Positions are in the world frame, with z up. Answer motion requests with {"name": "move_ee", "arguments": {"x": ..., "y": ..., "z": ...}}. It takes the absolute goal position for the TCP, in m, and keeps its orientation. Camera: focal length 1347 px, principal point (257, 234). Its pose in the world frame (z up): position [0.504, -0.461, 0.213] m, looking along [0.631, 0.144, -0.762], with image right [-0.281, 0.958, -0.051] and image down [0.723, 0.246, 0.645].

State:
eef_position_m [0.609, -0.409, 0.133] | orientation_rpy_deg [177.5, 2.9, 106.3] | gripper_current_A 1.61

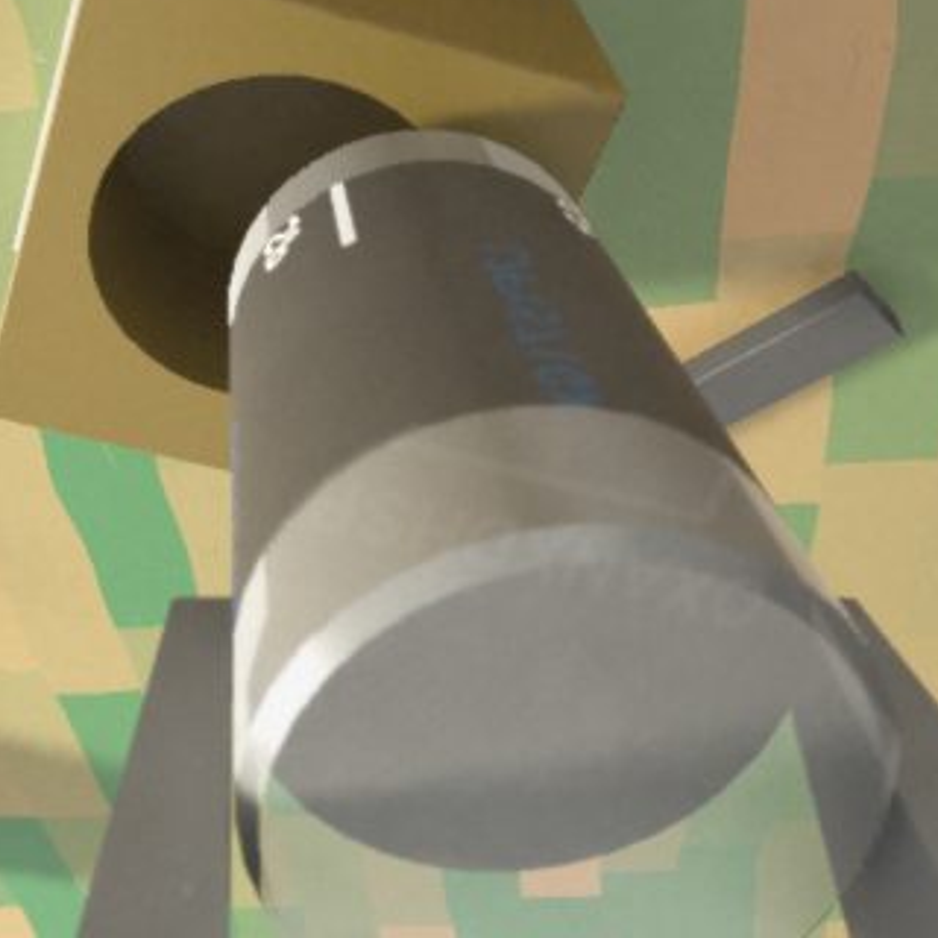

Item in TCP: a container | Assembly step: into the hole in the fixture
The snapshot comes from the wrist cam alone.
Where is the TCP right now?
[0.609, -0.409, 0.133]
